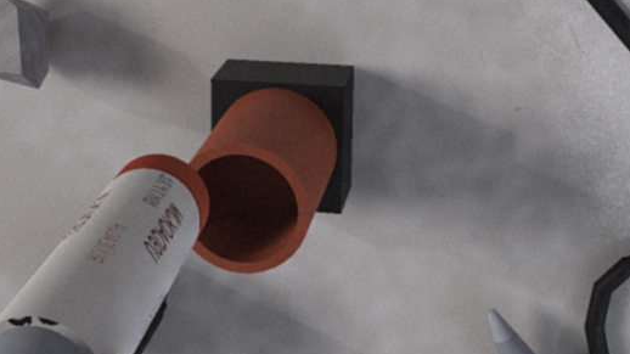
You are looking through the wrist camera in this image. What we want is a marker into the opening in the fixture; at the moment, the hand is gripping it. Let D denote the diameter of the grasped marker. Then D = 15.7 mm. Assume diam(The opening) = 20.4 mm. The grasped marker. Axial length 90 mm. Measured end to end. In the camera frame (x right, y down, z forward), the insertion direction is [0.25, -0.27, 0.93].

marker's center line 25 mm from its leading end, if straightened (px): (114, 263)

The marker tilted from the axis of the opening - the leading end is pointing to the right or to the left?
left
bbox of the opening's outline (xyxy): [185, 154, 297, 263]

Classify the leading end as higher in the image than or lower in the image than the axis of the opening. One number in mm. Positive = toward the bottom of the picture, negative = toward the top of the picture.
-10.9
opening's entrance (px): (240, 209)
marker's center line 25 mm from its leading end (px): (122, 256)
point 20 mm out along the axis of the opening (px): (215, 253)

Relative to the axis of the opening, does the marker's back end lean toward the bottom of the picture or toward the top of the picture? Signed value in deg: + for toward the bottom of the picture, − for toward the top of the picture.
-2.7

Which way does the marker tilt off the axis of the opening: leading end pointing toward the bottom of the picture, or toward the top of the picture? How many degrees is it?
2.7° down
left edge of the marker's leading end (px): (119, 196)

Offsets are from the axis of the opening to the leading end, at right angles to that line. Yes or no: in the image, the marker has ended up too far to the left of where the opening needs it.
Yes
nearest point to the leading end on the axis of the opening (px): (207, 268)
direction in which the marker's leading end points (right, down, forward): [0.21, -0.23, 0.95]

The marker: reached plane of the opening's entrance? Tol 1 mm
no
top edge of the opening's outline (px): (241, 154)
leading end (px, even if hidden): (161, 199)
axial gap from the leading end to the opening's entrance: 26.2 mm
